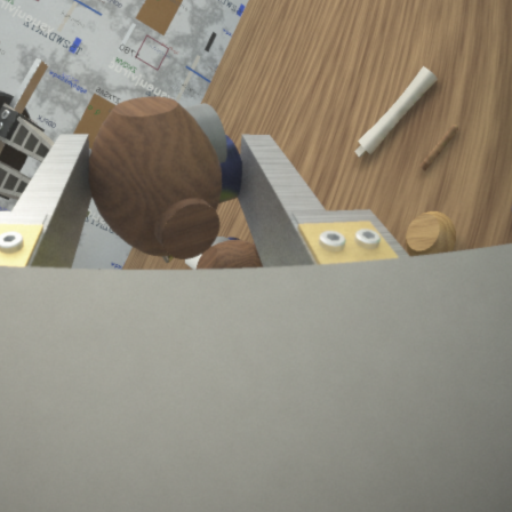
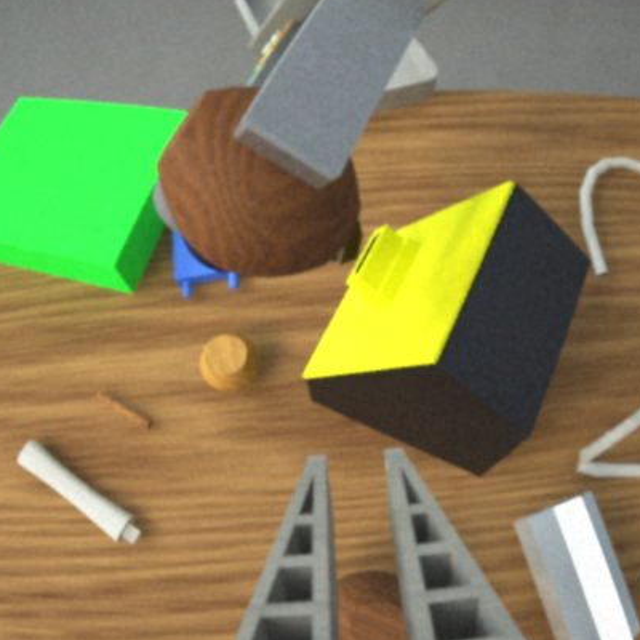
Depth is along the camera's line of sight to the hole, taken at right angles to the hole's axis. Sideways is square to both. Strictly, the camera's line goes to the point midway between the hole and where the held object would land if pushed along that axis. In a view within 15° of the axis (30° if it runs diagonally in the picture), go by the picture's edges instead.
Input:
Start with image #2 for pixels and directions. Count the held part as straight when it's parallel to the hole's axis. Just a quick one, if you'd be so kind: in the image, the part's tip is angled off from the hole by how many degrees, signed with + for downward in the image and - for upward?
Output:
-2°
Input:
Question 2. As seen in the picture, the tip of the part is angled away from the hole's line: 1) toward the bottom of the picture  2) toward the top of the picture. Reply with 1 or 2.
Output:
2
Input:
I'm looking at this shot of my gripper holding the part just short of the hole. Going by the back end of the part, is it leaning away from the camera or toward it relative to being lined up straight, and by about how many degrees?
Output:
Toward the camera, 9°
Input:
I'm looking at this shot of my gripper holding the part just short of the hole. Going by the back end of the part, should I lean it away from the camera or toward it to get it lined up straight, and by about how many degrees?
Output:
Away from the camera, 9°
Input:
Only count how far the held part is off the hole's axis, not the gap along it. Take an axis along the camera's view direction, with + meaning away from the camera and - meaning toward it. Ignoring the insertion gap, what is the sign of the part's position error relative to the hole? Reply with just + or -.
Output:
-
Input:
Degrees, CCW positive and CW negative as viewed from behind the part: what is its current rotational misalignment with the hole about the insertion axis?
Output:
16°
